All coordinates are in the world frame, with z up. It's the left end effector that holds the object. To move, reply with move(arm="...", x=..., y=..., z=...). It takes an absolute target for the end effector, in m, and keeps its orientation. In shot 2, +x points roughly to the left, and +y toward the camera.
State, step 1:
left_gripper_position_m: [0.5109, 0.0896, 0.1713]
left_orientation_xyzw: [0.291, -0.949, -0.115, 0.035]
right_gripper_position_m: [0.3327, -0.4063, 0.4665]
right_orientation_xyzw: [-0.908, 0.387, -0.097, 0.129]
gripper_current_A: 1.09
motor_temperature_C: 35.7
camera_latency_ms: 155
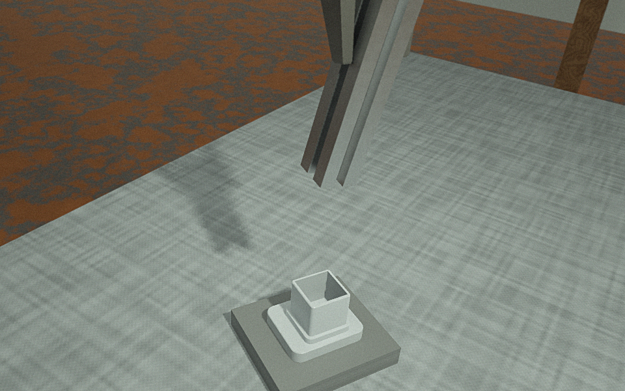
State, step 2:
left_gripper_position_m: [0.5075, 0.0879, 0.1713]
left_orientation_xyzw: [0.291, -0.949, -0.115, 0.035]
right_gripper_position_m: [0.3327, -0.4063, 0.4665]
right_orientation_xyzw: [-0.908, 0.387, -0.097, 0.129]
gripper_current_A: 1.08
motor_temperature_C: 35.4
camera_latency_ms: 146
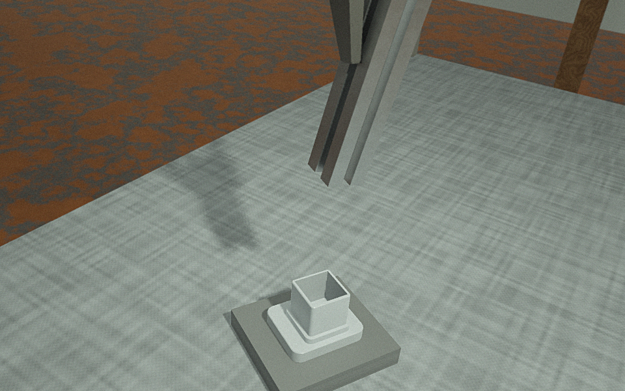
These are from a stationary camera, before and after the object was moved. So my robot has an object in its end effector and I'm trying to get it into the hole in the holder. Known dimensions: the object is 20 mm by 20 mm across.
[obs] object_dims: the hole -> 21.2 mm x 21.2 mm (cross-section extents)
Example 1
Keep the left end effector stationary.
move(arm="left", x=0.5075, y=0.0879, z=0.1713)

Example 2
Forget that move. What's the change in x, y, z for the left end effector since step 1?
[-0.0034, -0.0017, 0.0000]

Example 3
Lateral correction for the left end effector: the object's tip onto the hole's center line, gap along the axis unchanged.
move(arm="left", x=0.5086, y=0.0911, z=0.1713)

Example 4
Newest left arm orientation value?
[0.291, -0.949, -0.115, 0.035]
